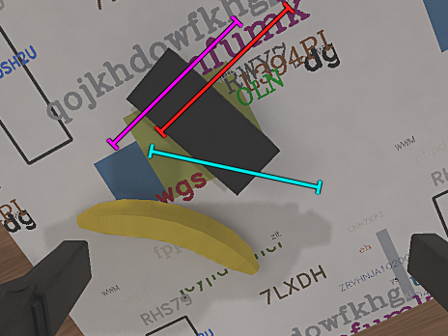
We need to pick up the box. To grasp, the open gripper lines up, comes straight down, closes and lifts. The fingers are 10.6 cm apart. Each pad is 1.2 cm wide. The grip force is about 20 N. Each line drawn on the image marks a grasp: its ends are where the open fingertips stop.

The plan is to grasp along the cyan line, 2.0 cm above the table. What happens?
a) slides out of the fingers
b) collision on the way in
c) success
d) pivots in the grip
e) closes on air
a
